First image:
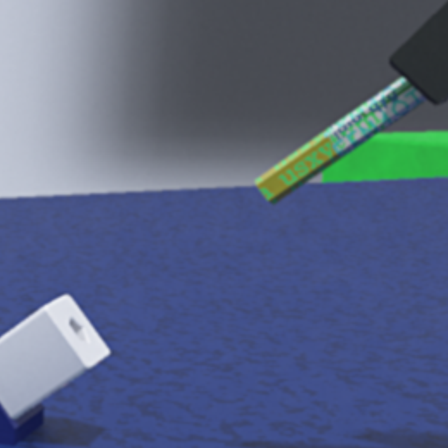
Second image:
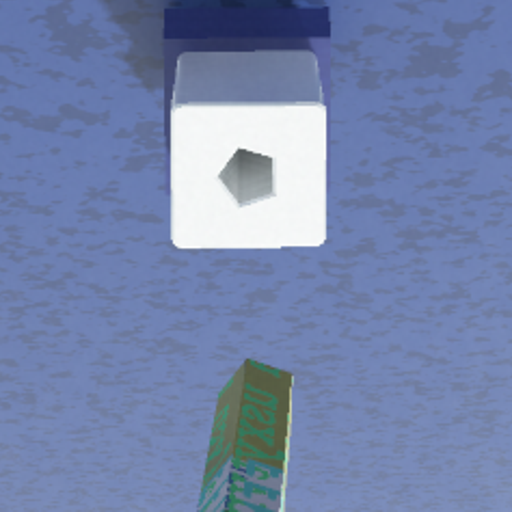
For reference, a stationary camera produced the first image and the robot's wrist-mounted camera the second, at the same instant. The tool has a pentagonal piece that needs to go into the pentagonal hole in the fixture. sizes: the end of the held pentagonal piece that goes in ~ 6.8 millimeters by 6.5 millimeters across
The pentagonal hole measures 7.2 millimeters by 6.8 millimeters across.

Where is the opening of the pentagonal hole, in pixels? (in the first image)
[78, 330]
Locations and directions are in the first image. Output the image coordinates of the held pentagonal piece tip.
[263, 192]
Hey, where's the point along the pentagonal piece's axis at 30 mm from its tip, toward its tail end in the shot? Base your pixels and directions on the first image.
[388, 106]
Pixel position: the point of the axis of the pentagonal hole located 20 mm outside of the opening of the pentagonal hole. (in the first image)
[145, 283]
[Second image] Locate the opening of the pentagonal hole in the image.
[248, 176]
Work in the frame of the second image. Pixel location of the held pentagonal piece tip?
[259, 394]
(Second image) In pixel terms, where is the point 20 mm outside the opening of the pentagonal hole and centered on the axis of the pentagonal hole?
[249, 238]
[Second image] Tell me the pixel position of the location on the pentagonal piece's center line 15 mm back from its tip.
[247, 482]
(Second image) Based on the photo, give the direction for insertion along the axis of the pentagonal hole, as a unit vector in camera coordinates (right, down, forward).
[-0.04, -0.16, 0.99]
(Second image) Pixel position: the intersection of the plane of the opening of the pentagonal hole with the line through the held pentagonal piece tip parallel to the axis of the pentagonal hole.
[253, 187]
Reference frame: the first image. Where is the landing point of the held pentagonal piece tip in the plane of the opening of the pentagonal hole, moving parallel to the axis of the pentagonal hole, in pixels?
[74, 325]
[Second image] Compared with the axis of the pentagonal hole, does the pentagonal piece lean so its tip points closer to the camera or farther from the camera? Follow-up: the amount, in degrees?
0°
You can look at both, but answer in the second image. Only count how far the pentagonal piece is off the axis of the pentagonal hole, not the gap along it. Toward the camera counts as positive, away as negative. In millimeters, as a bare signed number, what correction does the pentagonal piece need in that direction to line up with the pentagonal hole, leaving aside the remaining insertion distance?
1
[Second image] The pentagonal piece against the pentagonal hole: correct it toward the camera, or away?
toward the camera
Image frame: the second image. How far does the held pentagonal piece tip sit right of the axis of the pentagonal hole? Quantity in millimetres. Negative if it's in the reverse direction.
1
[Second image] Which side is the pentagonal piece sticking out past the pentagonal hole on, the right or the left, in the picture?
right
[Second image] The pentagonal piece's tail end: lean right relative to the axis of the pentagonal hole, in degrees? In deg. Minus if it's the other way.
-4
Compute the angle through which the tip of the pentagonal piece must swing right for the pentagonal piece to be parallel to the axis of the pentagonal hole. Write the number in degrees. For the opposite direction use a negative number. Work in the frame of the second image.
-4
